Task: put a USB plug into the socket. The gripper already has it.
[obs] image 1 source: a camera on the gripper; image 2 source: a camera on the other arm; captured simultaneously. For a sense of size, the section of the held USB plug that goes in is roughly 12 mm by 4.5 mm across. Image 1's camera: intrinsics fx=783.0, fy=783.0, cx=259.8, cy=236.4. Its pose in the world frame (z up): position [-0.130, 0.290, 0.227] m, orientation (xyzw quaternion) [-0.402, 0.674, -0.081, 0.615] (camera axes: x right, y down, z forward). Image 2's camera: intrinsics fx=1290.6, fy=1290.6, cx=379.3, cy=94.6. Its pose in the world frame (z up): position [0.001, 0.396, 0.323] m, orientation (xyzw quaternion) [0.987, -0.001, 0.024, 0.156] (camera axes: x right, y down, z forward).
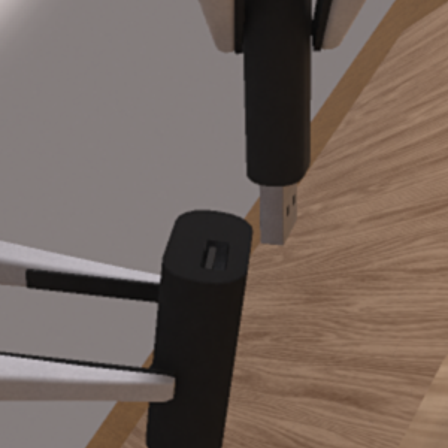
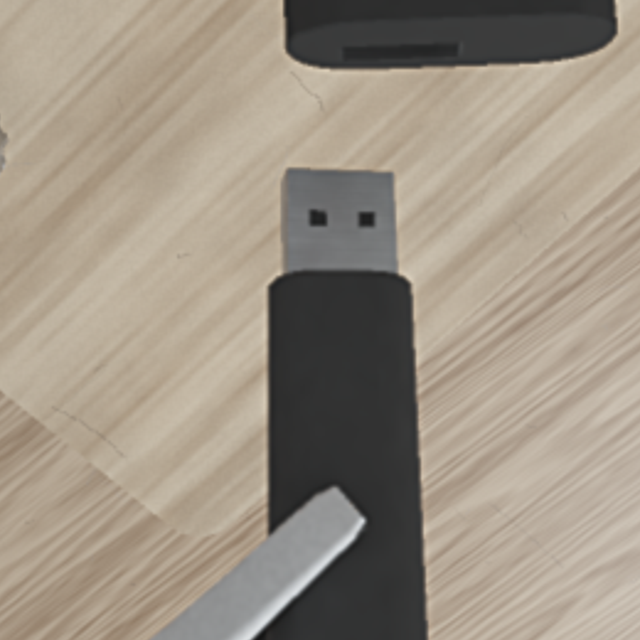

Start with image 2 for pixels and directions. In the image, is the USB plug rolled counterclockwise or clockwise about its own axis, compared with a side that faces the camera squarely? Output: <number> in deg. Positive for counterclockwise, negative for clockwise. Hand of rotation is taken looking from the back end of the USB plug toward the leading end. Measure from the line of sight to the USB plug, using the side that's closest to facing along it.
-11
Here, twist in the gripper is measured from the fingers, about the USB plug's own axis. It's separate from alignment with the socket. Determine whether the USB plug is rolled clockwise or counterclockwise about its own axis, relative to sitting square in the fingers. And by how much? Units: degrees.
18° clockwise
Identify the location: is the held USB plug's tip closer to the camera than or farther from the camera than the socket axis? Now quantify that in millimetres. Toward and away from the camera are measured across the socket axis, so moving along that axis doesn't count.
11.6 mm farther
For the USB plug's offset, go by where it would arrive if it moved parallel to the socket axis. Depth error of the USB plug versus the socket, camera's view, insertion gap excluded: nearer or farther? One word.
farther
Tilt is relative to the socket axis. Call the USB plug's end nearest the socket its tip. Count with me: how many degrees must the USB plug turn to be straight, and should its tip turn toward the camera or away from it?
9 degrees, toward the camera.
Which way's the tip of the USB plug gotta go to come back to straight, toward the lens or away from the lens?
Toward
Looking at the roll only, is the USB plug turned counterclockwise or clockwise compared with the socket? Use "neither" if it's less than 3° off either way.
clockwise
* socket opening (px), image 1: [215, 254]
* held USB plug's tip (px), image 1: [279, 231]
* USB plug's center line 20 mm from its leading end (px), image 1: [278, 130]
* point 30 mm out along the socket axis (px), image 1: [233, 112]
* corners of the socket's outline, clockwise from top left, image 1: [206, 239], [230, 242], [225, 271], [199, 267]
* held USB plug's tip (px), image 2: [337, 175]
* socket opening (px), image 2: [400, 52]
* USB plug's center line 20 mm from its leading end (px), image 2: [341, 356]
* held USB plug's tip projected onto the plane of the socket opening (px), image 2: [334, 83]
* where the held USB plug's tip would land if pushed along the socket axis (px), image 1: [271, 279]
